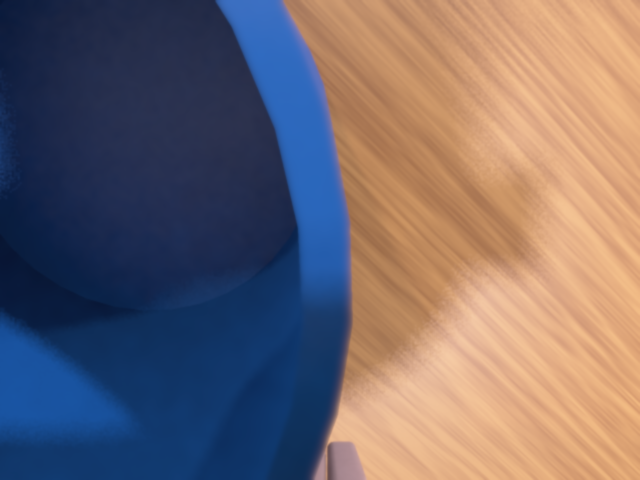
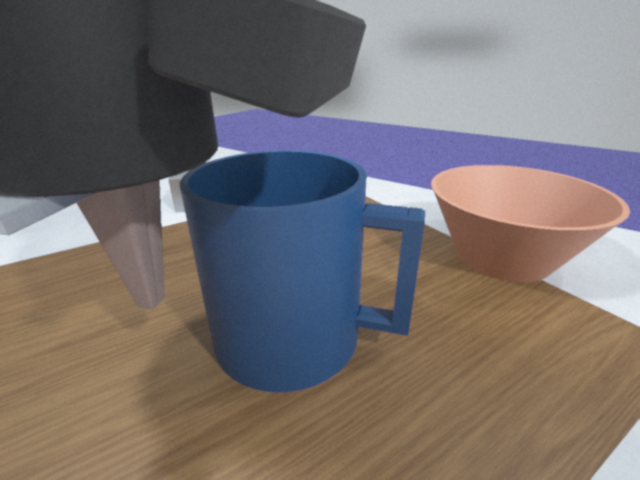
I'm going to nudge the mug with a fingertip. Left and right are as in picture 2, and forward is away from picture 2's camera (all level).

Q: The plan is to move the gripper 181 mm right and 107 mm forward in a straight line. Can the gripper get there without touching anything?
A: No.
